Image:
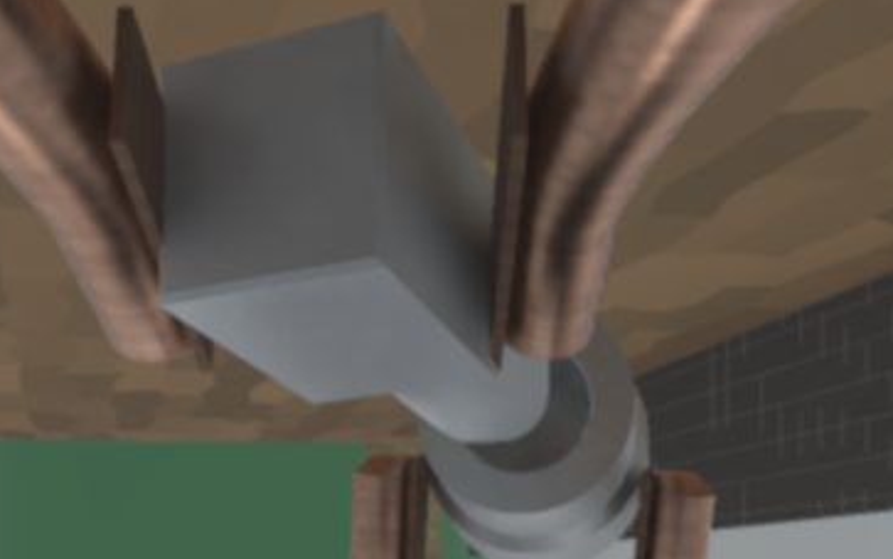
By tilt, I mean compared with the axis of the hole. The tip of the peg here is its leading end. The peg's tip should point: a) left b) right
a
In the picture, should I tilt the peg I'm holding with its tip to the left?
Yes
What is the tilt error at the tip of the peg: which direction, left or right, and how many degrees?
Right, 11°
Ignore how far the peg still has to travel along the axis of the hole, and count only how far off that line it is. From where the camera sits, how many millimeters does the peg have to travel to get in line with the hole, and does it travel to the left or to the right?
2 mm, to the right
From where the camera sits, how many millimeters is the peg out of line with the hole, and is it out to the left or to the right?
2 mm, to the left
